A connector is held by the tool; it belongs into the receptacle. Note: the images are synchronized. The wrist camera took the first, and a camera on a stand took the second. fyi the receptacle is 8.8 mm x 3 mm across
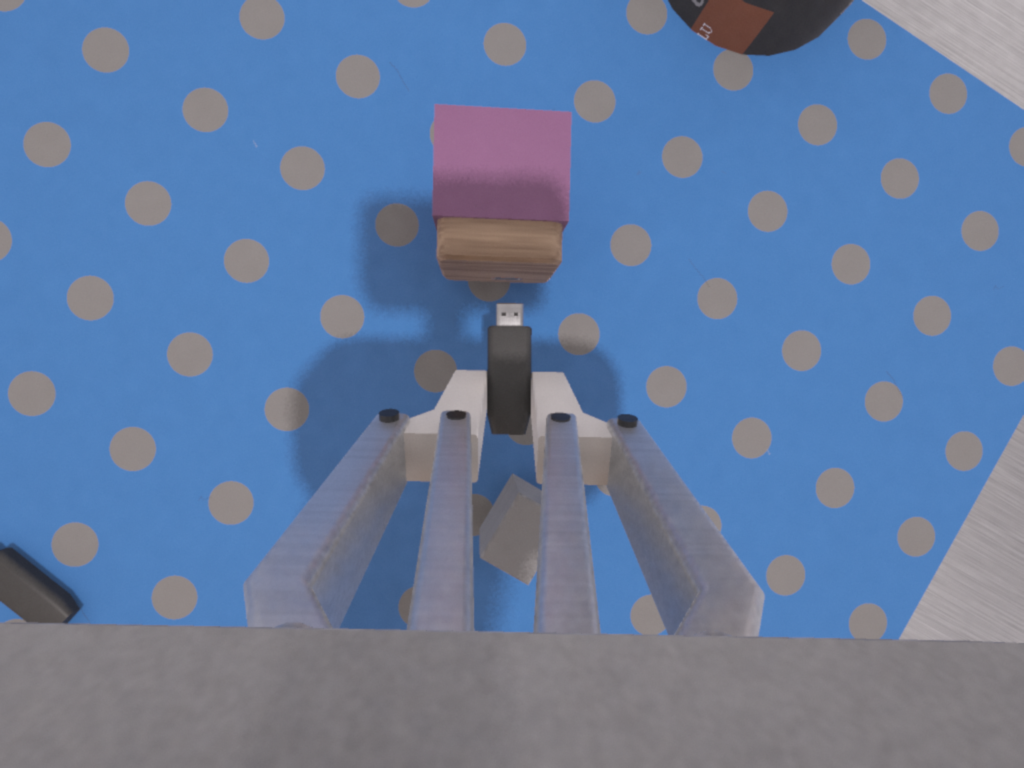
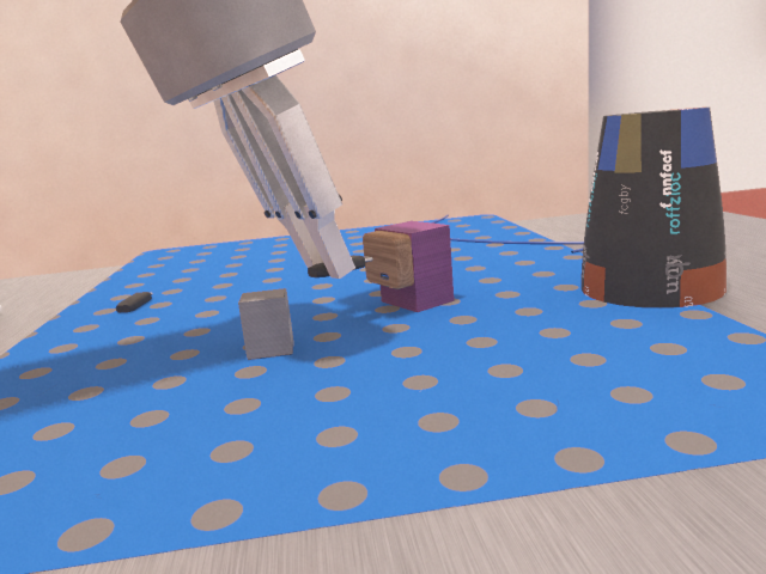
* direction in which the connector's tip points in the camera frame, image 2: [0.79, -0.23, 0.56]
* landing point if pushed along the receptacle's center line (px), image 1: (510, 270)
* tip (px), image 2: (369, 258)
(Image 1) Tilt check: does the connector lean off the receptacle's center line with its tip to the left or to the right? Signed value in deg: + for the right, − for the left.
-1
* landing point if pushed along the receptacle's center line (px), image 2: (382, 255)
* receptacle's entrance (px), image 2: (384, 276)
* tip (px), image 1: (510, 303)
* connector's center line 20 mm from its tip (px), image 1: (509, 369)
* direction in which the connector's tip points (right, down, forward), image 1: [0.01, -1.00, -0.02]
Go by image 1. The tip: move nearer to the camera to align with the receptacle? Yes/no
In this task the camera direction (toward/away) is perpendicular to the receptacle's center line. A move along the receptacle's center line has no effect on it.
no
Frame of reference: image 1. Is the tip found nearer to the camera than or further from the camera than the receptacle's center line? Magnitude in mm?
13.0 mm nearer
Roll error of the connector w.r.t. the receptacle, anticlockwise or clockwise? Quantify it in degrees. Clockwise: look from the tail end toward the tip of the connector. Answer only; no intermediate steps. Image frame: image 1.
3° anticlockwise
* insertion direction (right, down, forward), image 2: [0.80, -0.22, 0.56]
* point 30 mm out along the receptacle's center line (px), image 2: (342, 286)
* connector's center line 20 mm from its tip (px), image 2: (341, 265)
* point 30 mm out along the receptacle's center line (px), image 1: (504, 370)
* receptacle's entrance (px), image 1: (506, 278)
